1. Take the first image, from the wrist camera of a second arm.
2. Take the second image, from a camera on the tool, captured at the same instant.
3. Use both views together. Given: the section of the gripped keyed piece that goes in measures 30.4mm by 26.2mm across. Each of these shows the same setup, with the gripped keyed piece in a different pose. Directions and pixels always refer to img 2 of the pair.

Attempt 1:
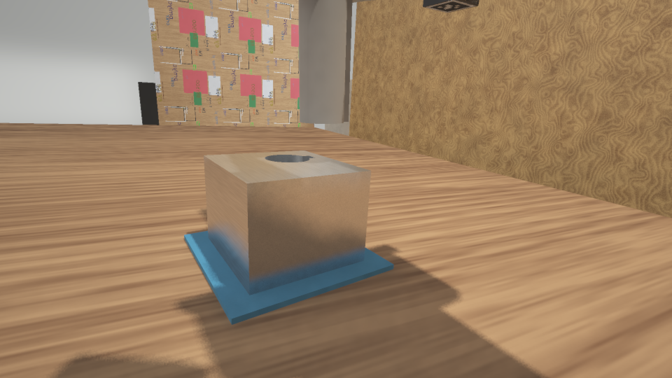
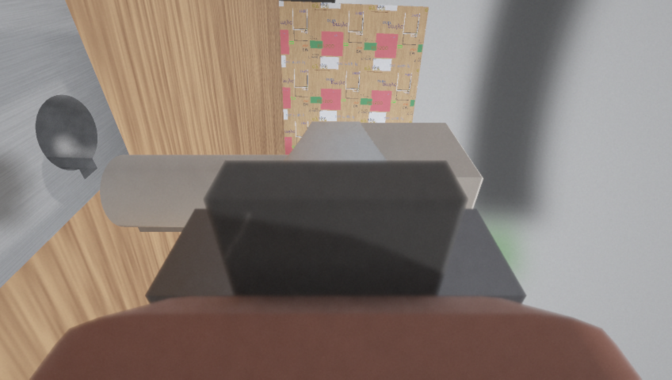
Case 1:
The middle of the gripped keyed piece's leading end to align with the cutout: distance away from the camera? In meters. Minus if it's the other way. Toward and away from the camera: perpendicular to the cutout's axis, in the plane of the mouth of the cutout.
0.0048

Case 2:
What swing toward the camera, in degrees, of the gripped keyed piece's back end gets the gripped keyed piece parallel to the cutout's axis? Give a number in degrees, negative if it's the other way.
-1

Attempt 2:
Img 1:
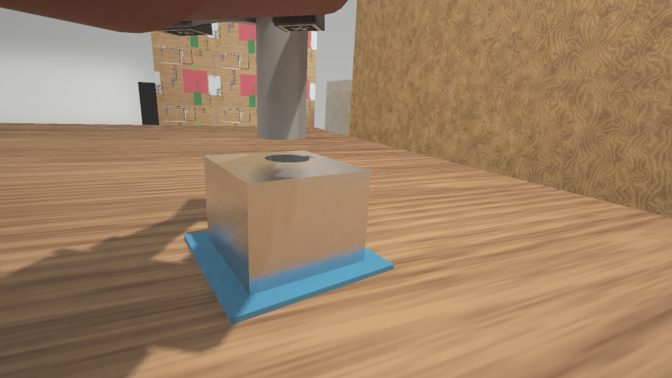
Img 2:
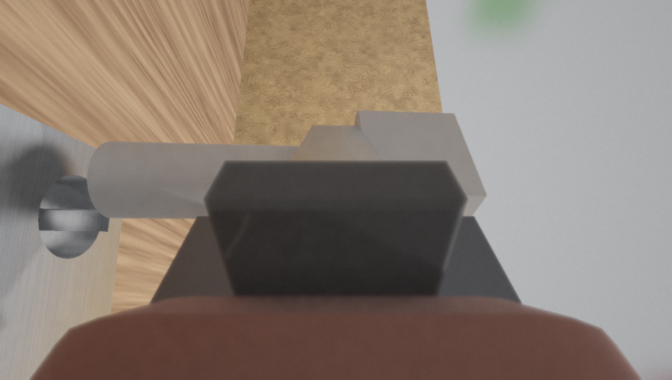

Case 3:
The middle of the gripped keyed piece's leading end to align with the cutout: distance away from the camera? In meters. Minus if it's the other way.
-0.0015

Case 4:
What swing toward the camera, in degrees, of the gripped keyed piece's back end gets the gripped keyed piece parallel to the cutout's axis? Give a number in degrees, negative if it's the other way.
0
